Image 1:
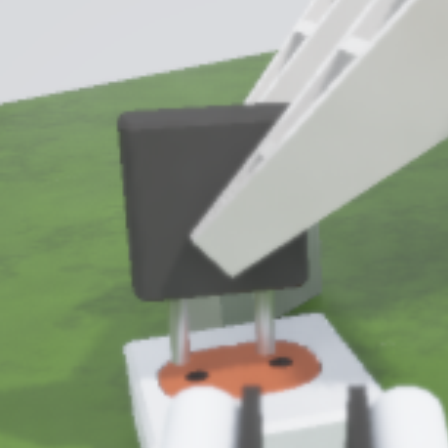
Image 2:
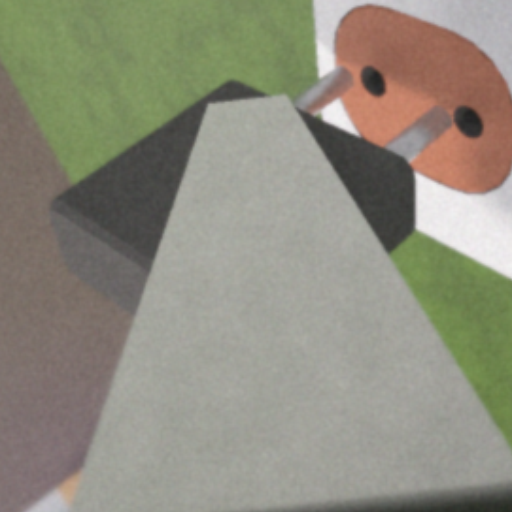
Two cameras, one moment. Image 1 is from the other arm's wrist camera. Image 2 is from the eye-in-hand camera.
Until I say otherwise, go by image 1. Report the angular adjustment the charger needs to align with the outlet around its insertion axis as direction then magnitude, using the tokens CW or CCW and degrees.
CCW 2

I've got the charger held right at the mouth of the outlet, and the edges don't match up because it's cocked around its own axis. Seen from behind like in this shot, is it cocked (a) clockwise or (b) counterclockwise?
a

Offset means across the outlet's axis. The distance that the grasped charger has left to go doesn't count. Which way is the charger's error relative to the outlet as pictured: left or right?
Left

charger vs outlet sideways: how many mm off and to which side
3.1 mm, left

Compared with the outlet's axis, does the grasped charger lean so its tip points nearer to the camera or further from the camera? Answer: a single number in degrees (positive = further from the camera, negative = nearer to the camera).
1

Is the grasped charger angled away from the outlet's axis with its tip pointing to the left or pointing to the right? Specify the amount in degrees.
3 degrees left
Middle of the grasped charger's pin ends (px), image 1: (223, 357)
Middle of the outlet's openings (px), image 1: (239, 369)
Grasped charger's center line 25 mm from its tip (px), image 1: (218, 251)
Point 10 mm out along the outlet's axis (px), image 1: (235, 328)
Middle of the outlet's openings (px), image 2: (418, 101)
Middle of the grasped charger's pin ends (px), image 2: (392, 95)
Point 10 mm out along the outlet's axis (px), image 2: (376, 130)
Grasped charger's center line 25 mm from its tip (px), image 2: (285, 177)
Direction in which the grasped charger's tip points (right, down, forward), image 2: [0.69, -0.55, 0.46]
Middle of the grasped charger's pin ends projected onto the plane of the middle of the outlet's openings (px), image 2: (404, 87)
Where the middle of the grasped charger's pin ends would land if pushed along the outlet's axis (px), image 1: (225, 369)

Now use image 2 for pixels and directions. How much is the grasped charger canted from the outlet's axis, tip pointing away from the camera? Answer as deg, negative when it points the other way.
1
